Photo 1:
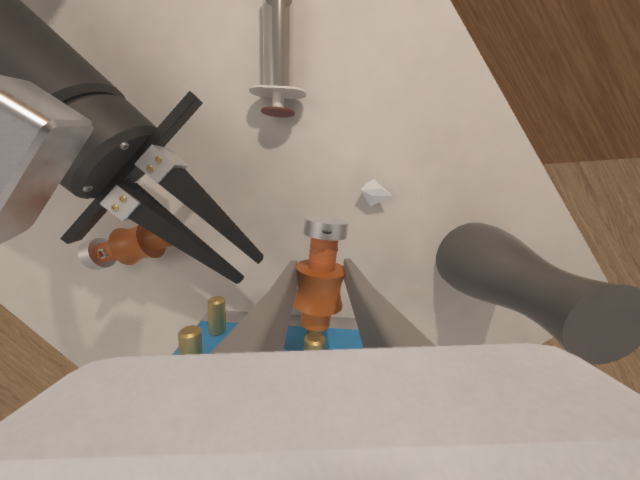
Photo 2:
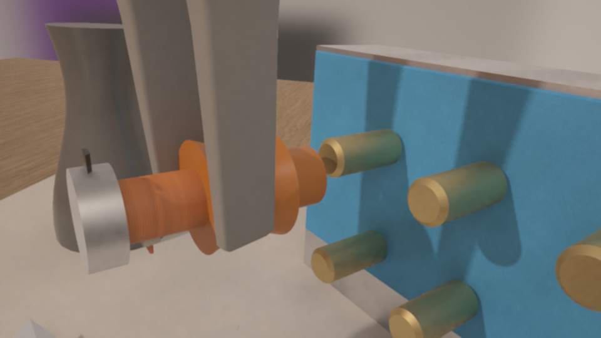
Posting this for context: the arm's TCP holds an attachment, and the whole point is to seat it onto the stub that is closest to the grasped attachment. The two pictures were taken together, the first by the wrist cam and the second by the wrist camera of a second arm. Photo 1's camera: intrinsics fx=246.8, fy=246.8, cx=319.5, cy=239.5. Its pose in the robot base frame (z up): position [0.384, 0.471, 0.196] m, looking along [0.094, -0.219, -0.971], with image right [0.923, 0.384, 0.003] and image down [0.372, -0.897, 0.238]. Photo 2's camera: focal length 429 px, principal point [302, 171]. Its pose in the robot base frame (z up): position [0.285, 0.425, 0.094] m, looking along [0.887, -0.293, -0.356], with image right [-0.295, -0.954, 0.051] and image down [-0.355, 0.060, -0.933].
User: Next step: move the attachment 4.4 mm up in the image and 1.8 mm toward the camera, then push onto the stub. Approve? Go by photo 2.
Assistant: Yes. It's already straight, so go ahead.
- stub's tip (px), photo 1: [314, 336]
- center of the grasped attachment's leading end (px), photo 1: [315, 323]
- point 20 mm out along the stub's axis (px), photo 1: [316, 311]
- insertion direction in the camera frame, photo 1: [-0.07, 0.97, 0.24]
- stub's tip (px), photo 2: [327, 158]
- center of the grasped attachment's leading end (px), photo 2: [310, 175]
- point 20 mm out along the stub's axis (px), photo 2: [281, 168]
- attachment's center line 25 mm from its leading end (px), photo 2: [247, 187]
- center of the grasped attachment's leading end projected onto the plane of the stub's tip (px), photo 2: [327, 171]
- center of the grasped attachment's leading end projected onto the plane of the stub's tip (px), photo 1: [314, 332]
